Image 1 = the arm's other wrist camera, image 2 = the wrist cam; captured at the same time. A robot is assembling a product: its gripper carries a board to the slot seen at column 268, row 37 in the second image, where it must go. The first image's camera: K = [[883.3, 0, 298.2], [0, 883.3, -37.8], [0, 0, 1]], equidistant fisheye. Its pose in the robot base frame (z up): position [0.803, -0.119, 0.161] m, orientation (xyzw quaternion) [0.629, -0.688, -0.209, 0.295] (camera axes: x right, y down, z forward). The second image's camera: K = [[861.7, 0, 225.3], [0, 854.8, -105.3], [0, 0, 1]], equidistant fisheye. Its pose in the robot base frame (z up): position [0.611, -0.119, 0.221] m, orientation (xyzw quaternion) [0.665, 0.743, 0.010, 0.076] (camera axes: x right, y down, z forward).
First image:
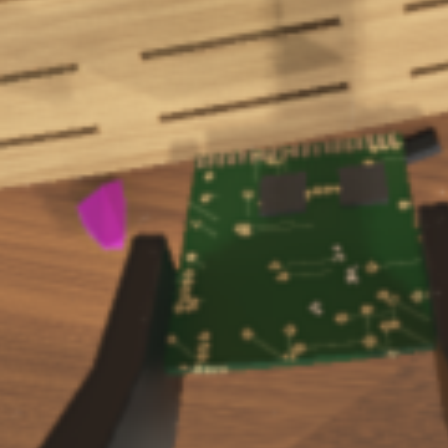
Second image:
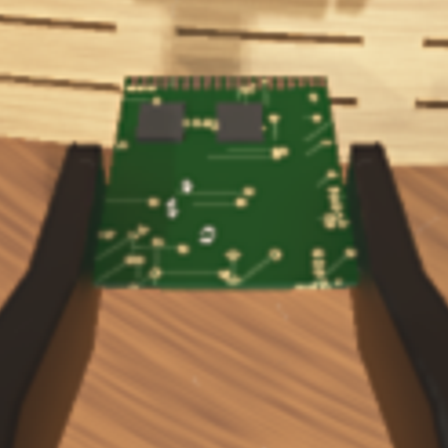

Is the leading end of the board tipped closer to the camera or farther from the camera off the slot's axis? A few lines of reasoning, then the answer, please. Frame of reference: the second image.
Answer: If it were straight, the board would be seen about 34° from end-on
It's seen about 37° from end-on
Its tail end leans 37 - 34 = 3° farther from the camera, so its leading end points closer to the camera
Final answer: Closer
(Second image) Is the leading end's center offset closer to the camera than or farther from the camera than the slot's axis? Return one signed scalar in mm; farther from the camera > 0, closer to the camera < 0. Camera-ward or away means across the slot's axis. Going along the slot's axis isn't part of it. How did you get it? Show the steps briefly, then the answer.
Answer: The second image: leading end at (225, 78), slot at (268, 37)
The first image: leading end at (298, 147), slot at (254, 103)
Let g be the gap along the axis, d the offset away from the second image's camera, and s the offset to the right in the second image
s ≈ -7.2 mm
In the second image it looks 9.1 mm out along the axis: 0.51 g + 0.86 d + 0.03 s = 9.1
In the first image it looks 9.2 mm out along the axis: 0.6 g - 0.8 d - 0.03 s = 9.2
Solving: g = 16.4 mm, d = 1.1 mm
Final answer: +1.1
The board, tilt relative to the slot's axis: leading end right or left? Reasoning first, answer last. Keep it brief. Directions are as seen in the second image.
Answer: Leading end at (225, 78)
50 mm back along its center line: (225, 275)
If it were straight, that would be at (190, 259)
The difference has a component of 37.6 px right
At about 6.8 px/mm, that's 37.6 / 6.8 = 5.5 mm
Its tail end leans asin(5.5 / 50) = 6° that way, so its leading end points left
Final answer: Left
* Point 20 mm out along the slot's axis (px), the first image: (261, 167)
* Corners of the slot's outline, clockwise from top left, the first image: (158, 116), (348, 82), (349, 90), (161, 123)
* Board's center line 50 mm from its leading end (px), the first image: (298, 350)
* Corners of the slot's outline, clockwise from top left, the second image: (175, 28), (362, 37), (361, 45), (175, 36)
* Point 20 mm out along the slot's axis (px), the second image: (262, 89)
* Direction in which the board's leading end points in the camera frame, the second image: [0.00, -0.42, 0.91]
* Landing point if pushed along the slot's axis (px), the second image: (233, 36)
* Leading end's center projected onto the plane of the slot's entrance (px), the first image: (289, 96)
